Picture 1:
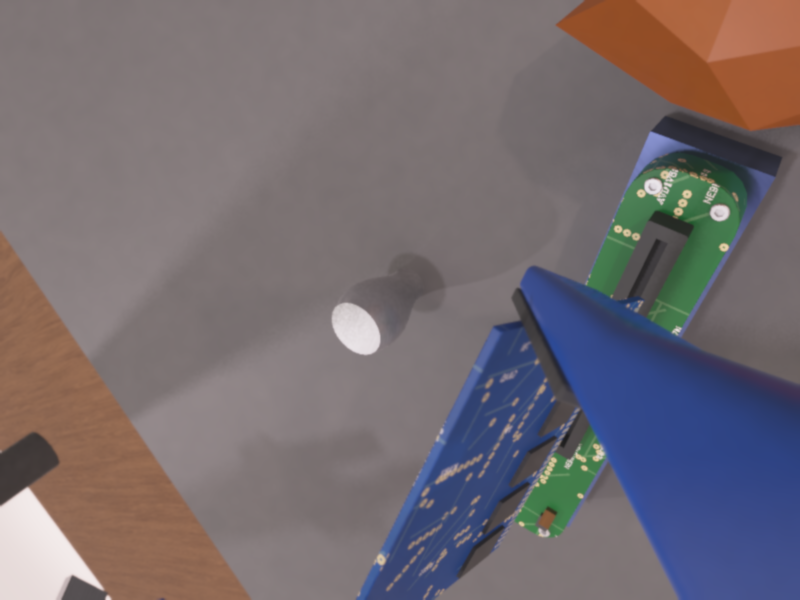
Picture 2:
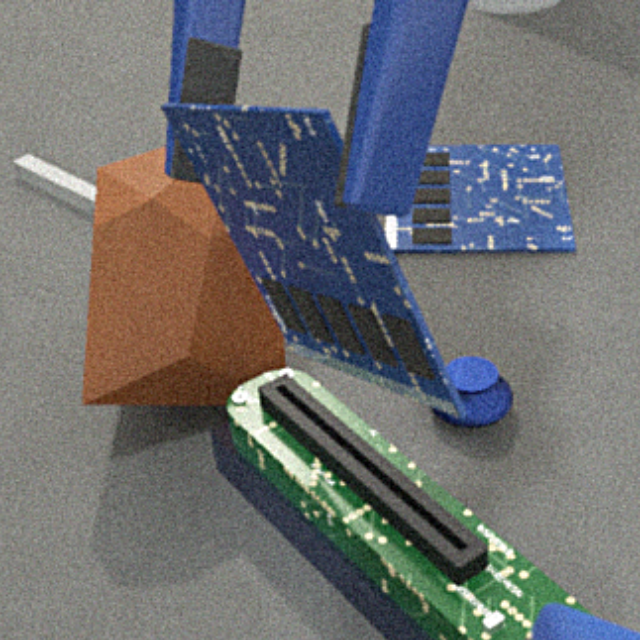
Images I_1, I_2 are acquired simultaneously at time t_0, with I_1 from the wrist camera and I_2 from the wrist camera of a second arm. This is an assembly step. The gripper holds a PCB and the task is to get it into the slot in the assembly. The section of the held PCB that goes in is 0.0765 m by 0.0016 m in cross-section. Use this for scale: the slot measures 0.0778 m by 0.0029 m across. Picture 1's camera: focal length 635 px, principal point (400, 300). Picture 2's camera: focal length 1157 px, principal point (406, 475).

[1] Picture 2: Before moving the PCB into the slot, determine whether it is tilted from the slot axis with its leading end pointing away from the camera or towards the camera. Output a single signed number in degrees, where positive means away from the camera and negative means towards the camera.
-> -11
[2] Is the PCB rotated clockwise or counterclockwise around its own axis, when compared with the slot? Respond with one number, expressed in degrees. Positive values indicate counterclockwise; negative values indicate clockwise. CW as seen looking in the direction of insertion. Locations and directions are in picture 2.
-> -1
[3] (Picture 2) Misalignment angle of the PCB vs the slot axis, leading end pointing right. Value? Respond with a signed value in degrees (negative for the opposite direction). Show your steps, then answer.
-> Leading end at (370, 380)
50 mm back along its center line: (276, 192)
If it were straight, that would be at (362, 192)
The difference has a component of 87.3 px left
At about 4.78 px/mm, that's 87.3 / 4.78 = 18.3 mm
Its tail end leans asin(18.3 / 50) = 21° that way, so its leading end points right
So: 21
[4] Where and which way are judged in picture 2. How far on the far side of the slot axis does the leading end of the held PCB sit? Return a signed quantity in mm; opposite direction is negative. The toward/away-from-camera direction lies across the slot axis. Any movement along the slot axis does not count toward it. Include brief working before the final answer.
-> Picture 2: leading end at (370, 380), slot at (364, 461)
Picture 1: leading end at (563, 431), slot at (603, 357)
Let g be the gap along the axis, d the offset away from picture 2's camera, and s the offset to the right in picture 2
s ≈ 2.5 mm
In picture 2 it looks 19.0 mm out along the axis: 0.72 g + 0.69 d = 19.0
In picture 1 it looks 20.7 mm out along the axis: 0.61 g - 0.67 d + 0.43 s = 20.7
Solving: g = 29.1 mm, d = -2.8 mm
So: -2.8
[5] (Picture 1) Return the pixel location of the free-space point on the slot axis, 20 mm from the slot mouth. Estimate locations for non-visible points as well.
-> (579, 399)
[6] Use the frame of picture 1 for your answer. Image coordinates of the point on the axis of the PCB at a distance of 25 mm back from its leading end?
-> (518, 458)
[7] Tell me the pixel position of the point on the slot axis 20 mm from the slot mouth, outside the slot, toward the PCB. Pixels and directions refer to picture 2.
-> (361, 402)
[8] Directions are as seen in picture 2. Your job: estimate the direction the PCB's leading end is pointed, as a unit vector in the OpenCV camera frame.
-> [0.39, 0.76, 0.52]
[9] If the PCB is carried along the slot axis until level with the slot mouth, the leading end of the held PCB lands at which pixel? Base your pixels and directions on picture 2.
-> (374, 469)
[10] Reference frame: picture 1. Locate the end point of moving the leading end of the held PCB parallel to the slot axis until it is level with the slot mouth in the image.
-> (599, 367)
